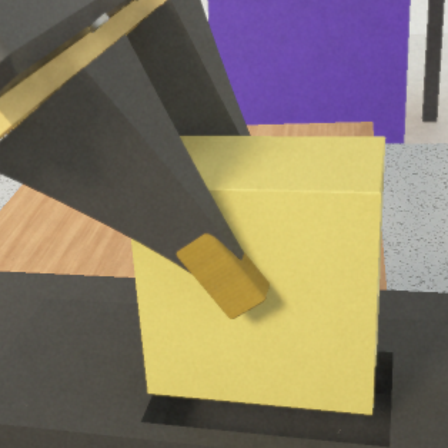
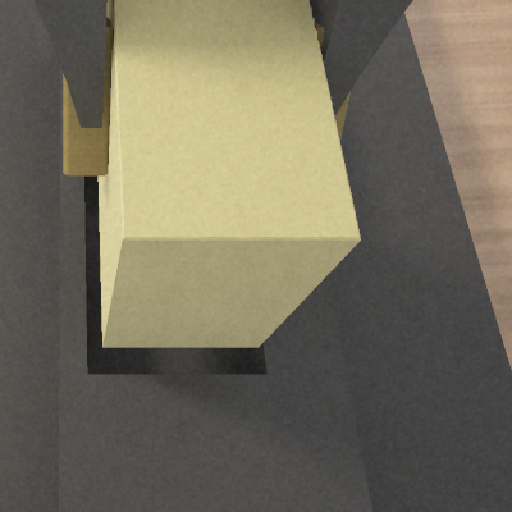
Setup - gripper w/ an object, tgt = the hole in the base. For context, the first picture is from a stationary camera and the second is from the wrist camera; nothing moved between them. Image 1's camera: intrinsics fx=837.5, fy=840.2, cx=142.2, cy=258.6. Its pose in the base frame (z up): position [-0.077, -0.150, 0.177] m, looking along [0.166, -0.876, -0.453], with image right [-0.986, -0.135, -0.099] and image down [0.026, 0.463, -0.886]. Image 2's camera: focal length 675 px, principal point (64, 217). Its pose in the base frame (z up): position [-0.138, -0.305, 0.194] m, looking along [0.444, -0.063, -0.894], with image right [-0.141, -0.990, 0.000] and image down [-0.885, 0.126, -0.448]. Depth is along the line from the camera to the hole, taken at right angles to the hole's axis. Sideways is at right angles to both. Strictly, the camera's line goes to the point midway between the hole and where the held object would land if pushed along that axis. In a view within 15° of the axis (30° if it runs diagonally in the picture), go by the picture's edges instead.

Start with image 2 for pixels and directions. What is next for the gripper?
It's lined up and straight, so push it straight in.

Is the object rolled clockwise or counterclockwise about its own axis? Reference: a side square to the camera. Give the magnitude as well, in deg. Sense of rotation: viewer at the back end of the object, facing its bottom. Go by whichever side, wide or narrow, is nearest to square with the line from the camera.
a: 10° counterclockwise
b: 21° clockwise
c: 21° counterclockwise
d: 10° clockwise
c
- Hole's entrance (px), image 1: (271, 386)
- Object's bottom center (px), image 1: (266, 365)
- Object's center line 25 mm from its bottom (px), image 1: (263, 284)
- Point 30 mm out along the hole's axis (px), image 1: (268, 291)
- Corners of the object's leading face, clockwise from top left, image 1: (179, 323), (377, 337), (372, 415), (148, 394)
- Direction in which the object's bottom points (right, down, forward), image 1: [0.09, 0.89, 0.46]
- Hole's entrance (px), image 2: (167, 248)
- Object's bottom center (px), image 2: (171, 232)
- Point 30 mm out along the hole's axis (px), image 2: (187, 191)
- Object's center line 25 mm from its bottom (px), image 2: (188, 182)
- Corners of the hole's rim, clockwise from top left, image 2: (83, 142), (235, 142), (267, 374), (87, 374)
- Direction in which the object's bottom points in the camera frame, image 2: [0.00, 0.44, 0.90]
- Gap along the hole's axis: 6.8 mm
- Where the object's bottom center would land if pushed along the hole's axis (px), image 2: (167, 244)
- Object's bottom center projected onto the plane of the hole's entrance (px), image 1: (266, 385)
